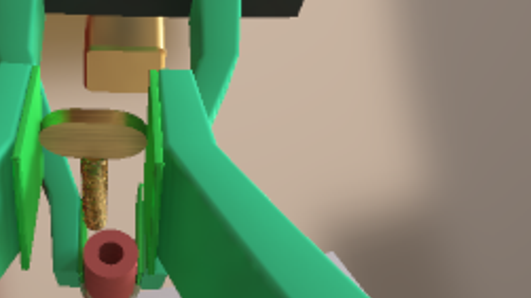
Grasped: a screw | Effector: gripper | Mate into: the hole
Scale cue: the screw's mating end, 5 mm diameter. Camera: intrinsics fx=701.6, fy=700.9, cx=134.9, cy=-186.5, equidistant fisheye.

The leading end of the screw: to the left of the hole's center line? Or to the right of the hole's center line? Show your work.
Tip at [95, 221], hole at [110, 253]
Gap along the axis ≈ 16.2 mm
Pushed straight in, it lands at [96, 246]
Its miss has a component of 14.8 px to the left
Scale that way ≈ 4.36 px/mm
Offset = 14.8 / 4.36 = 3.4 mm
Answer: Left
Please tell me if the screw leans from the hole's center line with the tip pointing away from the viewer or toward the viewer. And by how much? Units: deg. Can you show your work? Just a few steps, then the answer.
If it were straight, the screw would be seen about 22° from end-on
It's seen about 22° from end-on
Its back end leans 22 - 22 = 0°
Answer: 0°
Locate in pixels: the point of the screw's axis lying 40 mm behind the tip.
[93, 132]
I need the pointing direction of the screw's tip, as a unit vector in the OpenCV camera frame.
[-0.04, 0.83, 0.56]
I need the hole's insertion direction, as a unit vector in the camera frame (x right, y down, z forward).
[-0.04, 0.83, 0.56]
